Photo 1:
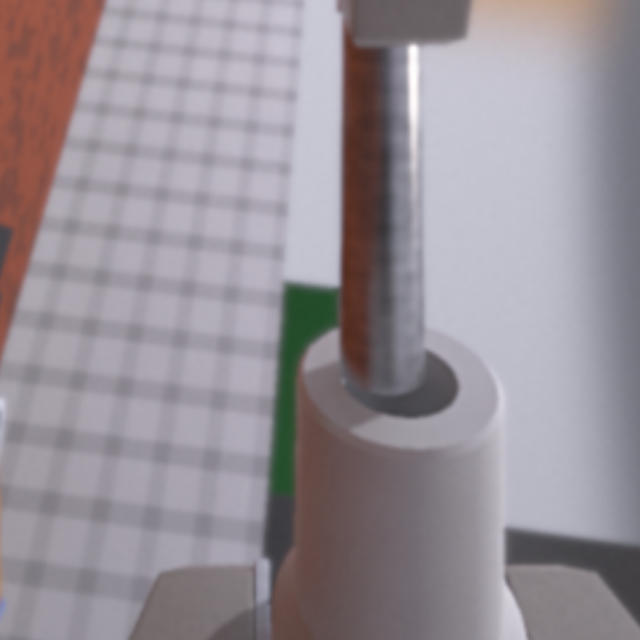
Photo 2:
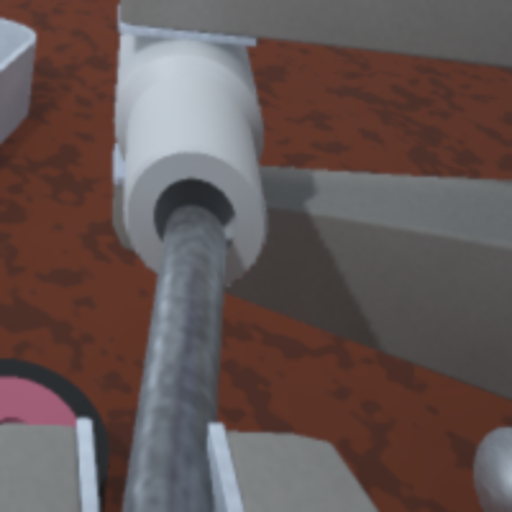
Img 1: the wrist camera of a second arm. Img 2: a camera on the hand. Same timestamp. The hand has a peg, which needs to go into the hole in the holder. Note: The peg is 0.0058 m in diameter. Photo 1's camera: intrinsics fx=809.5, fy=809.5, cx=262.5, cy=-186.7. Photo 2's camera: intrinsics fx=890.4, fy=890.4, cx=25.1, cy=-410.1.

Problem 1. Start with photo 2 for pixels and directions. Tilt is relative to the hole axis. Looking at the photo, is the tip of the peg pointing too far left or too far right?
It's pointing too far right.

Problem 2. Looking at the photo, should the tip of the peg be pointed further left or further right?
It should be pointed further left.

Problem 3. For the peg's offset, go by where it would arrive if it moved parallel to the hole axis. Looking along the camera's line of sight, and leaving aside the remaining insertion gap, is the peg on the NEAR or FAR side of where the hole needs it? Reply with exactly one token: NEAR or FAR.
FAR

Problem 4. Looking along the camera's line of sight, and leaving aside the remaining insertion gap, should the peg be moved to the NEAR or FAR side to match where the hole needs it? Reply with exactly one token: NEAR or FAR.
NEAR
